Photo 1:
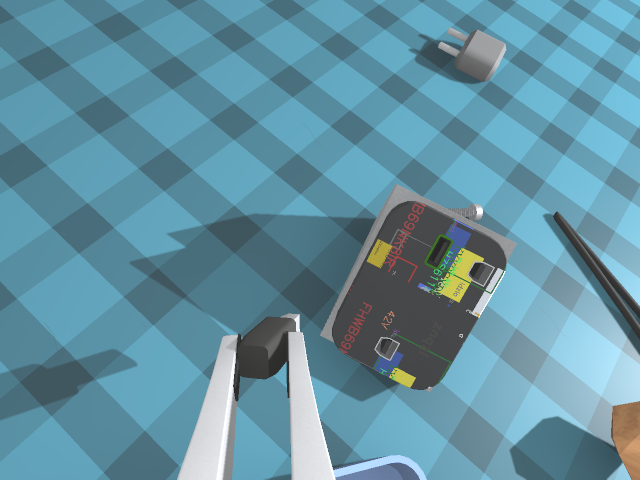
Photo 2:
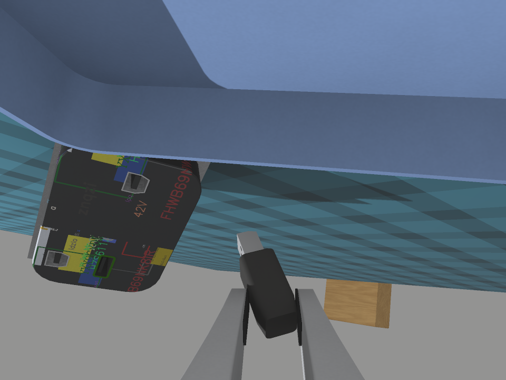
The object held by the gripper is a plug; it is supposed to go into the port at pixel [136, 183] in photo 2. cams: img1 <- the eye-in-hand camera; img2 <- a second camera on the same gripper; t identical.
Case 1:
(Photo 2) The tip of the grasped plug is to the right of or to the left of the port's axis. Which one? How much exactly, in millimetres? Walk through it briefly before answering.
Tip at (246, 238), port at (136, 183)
Gap along the axis ≈ 19.6 mm
Pushed straight in, it lands at (238, 203)
Its miss has a component of 99.6 px to the right
Scale that way ≈ 2.64 px/mm
Offset = 99.6 / 2.64 = 37.7 mm
Final answer: right, 37.7 mm
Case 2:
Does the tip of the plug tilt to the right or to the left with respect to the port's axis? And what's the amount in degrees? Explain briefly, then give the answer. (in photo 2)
Tip at (246, 238)
30 mm back along its center line: (273, 304)
If it were straight, that would be at (262, 307)
The difference has a component of 10.8 px to the right
At about 3.13 px/mm, that's 10.8 / 3.13 = 3.5 mm
Its rear end leans asin(3.5 / 30) = 7° that way, so its tip points to the left
Final answer: left, 7°
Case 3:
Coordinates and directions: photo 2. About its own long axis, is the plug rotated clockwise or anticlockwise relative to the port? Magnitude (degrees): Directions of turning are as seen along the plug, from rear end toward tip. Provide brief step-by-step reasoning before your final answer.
Across its tip, its midline runs from (237, 240) to (256, 236)
Matched to the port, that would run from (238, 237) to (255, 239)
So it's rolled about 27° anticlockwise
Final answer: anticlockwise, 27°
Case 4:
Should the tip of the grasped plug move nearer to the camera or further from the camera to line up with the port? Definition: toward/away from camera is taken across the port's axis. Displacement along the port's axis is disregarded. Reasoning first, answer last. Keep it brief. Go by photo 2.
Photo 2: tip at (246, 238), port at (136, 183)
Photo 1: tip at (290, 323), port at (386, 347)
Let g be the gap along the axis, d the offset away from photo 2's camera, and s the offset to the right in photo 2
s ≈ 37.8 mm
In photo 2 it looks 18.5 mm out along the axis: 0.62 g + 0.77 d - 0.14 s = 18.5
In photo 1 it looks -8.8 mm out along the axis: 0.37 g - 0.93 d - 0.05 s = -8.8
Solving: g = 19.5 mm, d = 15.2 mm
Final answer: nearer
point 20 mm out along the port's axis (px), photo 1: (386, 367)
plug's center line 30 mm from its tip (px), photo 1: (262, 352)
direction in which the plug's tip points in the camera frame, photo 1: [0.25, -0.14, 0.96]
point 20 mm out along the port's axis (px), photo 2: (134, 221)
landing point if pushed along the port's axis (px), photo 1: (299, 308)
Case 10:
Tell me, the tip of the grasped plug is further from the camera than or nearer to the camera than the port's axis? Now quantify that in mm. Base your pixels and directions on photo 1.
nearer, 6.4 mm
